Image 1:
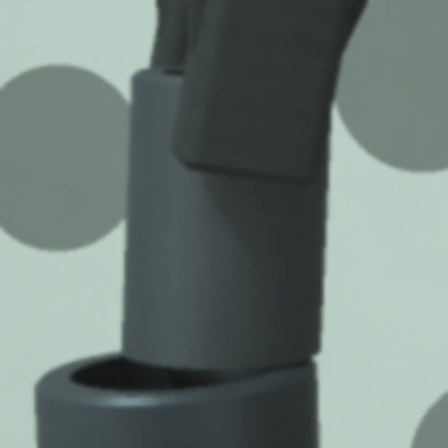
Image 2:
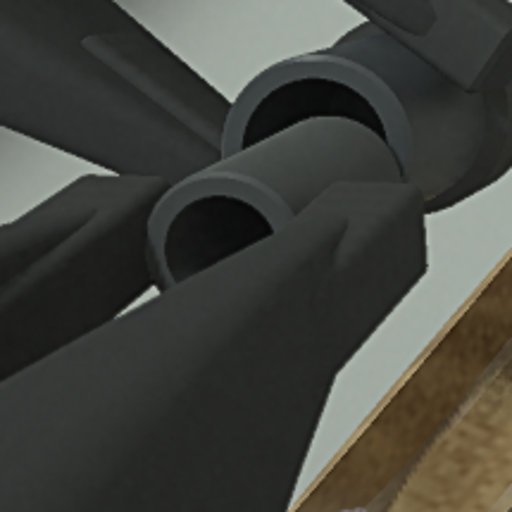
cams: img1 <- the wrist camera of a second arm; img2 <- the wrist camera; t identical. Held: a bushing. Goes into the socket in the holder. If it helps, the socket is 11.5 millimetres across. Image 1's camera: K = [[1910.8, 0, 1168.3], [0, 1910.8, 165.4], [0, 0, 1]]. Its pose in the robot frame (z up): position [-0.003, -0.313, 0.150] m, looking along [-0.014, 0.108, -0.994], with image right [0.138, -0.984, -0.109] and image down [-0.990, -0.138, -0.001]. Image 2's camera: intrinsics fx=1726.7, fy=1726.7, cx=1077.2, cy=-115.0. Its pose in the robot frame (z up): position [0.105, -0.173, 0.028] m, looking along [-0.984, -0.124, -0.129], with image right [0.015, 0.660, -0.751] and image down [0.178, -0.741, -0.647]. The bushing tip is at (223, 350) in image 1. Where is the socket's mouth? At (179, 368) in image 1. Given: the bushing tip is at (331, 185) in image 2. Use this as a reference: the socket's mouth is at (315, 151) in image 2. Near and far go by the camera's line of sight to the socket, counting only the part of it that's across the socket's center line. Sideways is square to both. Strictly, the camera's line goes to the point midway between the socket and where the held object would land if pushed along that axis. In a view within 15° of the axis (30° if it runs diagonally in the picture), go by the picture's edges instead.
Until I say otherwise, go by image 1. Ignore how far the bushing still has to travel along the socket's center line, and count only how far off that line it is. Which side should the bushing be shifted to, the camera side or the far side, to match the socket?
The camera side, 1.8 mm.

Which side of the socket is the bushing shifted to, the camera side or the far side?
The far side, 1.8 mm.

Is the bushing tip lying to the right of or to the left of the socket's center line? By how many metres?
right, 0.0024 m

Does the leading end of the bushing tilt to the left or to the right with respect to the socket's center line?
left

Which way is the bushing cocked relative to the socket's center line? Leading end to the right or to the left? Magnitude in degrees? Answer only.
left, 4 deg
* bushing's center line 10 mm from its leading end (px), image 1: (230, 188)
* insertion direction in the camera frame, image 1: [-0.02, 0.99, 0.12]
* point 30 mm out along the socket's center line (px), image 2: (92, 238)
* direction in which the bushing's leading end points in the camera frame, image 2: [0.01, -0.09, 1.00]
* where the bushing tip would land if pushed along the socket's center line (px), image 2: (334, 184)
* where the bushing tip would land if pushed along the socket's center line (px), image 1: (223, 358)

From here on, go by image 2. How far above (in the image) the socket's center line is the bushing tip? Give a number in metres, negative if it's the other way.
-0.0030

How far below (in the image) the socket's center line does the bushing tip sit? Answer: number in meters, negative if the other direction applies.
0.0030

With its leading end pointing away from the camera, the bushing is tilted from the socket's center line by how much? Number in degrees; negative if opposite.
-2

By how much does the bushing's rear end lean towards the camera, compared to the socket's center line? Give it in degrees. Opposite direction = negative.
-2
